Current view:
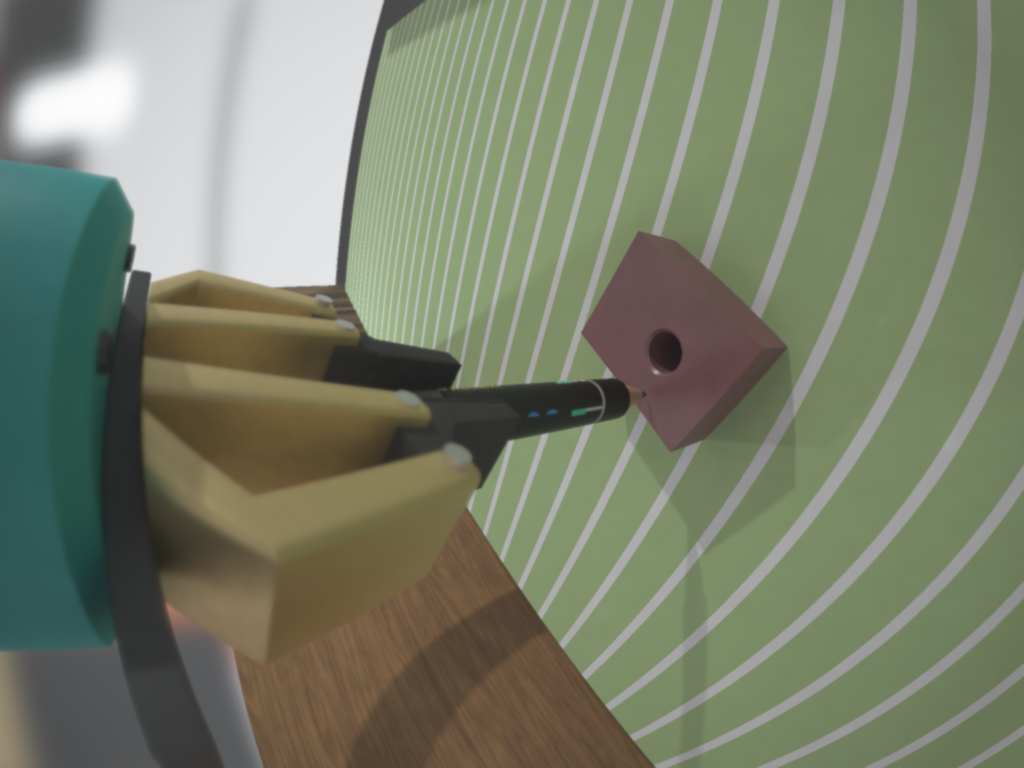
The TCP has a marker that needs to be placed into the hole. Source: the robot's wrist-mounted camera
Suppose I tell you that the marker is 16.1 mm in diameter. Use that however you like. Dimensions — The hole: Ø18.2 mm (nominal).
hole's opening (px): (663, 352)
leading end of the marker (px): (645, 394)
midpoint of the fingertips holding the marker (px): (463, 418)
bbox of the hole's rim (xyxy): [646, 331, 680, 373]
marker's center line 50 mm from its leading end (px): (579, 403)
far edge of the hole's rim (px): (647, 355)
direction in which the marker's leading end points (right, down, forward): [0.71, -0.04, 0.70]
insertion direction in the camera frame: [0.84, -0.09, 0.54]
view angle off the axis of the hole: 36 degrees
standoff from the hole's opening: 2.2 mm
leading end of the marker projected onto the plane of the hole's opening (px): (648, 393)

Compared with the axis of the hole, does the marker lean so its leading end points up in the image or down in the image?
down

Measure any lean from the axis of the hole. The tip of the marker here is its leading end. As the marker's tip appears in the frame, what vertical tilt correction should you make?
Tip tilted up

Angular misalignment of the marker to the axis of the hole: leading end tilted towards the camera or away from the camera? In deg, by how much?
away, 12 degrees

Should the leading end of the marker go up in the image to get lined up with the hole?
yes

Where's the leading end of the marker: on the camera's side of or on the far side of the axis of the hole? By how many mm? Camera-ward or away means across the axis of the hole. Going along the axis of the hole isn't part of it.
far side, 11.2 mm
